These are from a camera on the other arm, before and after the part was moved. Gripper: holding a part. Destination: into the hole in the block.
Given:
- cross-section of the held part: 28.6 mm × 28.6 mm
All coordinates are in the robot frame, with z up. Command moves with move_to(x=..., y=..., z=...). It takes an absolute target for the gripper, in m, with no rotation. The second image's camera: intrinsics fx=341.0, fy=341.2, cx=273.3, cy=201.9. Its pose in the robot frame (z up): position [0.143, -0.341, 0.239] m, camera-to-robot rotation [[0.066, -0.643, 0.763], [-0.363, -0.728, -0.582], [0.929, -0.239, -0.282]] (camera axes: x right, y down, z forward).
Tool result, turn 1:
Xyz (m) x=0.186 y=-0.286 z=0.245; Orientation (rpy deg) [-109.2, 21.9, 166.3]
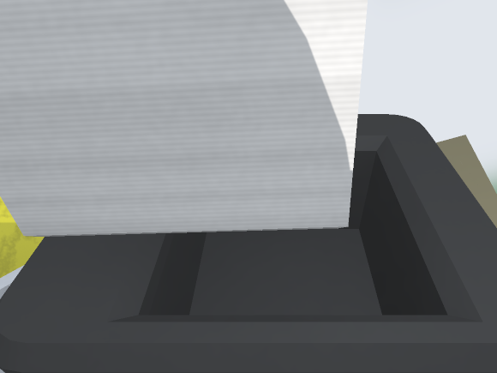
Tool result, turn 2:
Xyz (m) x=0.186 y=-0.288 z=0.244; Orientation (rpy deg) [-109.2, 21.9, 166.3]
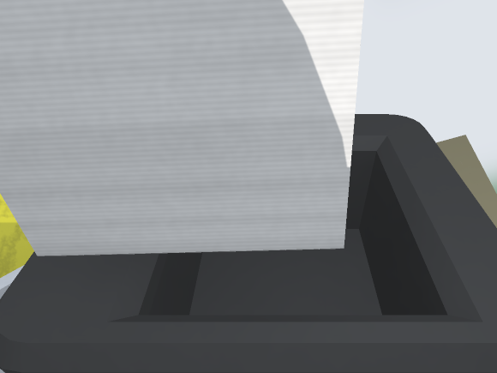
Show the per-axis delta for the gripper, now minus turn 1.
x=0.000 y=-0.002 z=-0.001

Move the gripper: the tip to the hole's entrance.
move_to(x=0.188, y=-0.296, z=0.251)

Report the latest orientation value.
[-109.2, 21.9, 166.3]
